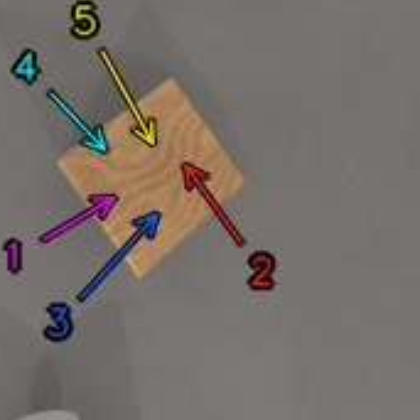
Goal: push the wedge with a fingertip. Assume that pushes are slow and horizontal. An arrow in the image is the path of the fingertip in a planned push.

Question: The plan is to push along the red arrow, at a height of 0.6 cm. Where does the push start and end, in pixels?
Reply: From (240, 242) to (186, 166)

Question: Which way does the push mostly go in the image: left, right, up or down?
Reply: up

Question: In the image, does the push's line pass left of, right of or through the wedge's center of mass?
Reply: Right of it

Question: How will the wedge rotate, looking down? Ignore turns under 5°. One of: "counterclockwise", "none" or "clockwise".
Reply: counterclockwise
